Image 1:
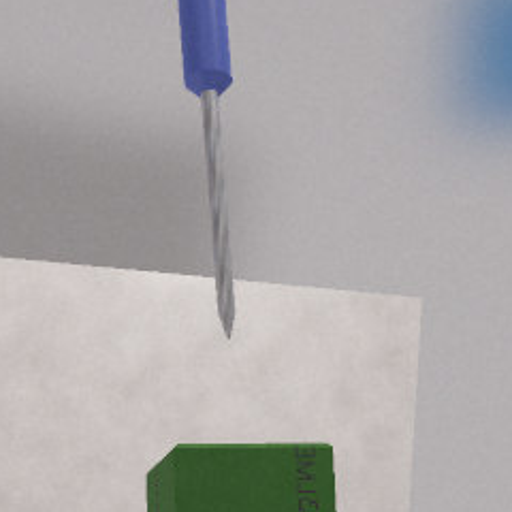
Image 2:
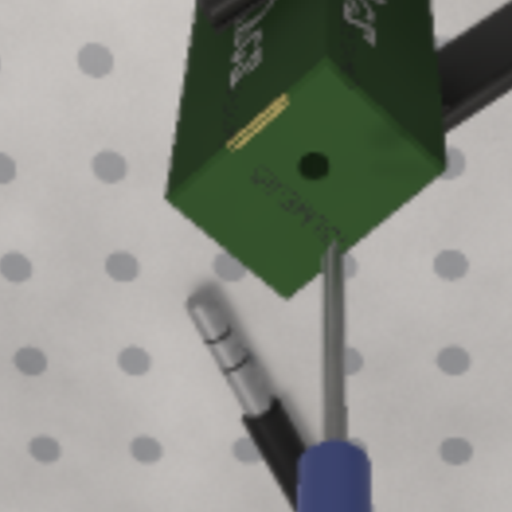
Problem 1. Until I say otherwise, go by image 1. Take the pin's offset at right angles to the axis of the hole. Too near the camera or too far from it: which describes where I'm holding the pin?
Too near the camera.

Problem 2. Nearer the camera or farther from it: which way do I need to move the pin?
Farther from it.

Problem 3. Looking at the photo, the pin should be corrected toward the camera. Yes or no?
No

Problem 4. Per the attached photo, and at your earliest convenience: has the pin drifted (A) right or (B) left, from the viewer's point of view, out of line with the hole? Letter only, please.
B

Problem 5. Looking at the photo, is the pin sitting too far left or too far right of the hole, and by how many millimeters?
Too far left, 1 mm

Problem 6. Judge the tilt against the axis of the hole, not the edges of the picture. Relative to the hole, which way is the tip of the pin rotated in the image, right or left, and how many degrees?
Right, 2.1 degrees

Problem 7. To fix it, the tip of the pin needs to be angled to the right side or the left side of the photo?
It needs to be angled to the left side.
